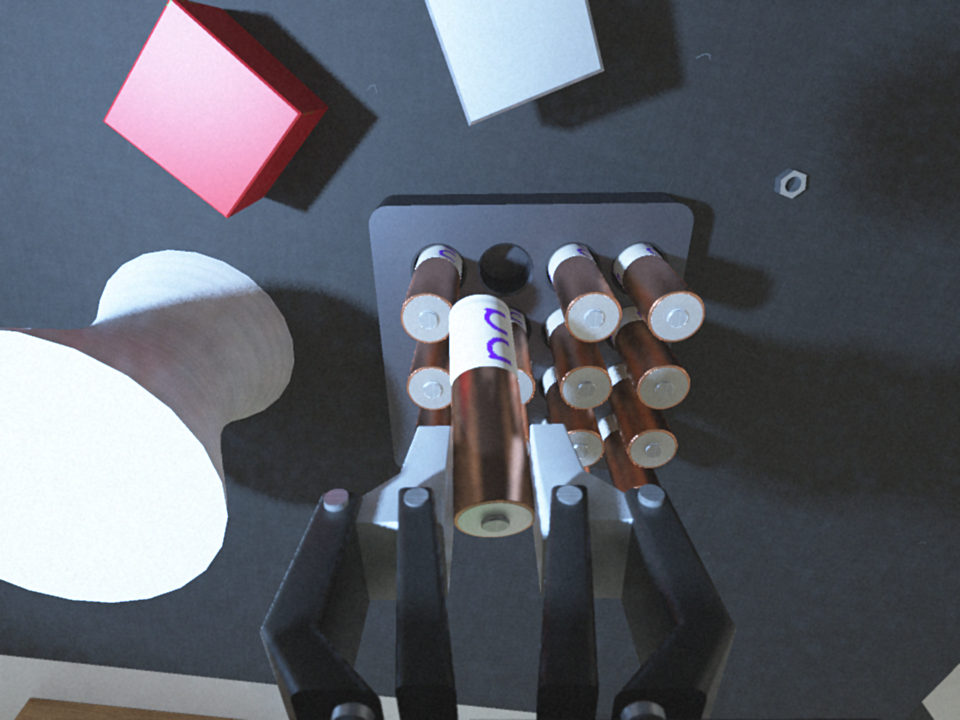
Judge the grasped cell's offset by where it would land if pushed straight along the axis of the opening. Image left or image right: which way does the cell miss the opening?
Image left
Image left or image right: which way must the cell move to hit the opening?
Image right
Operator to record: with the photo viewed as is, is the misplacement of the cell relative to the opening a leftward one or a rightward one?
Leftward
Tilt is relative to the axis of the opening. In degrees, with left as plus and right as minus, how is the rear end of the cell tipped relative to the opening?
-2°
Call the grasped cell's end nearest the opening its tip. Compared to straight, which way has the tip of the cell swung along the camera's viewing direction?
Toward the camera
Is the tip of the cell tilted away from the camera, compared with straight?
No
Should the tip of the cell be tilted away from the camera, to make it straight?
Yes
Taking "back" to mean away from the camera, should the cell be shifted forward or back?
back
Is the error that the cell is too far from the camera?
No
